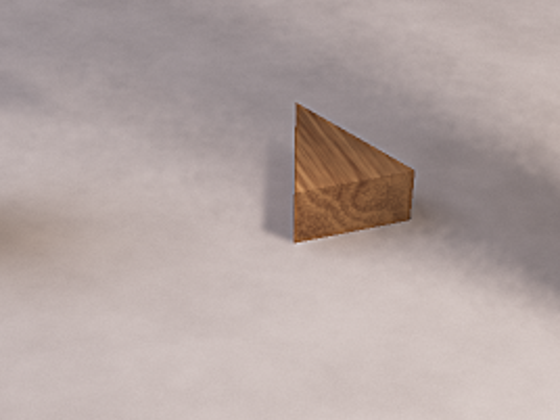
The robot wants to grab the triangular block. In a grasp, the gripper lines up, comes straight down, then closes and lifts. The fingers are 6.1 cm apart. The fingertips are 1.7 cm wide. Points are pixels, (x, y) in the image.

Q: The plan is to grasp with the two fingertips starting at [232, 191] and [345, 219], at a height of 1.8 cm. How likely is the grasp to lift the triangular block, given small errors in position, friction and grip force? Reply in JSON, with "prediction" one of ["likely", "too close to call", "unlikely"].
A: {"prediction": "too close to call"}
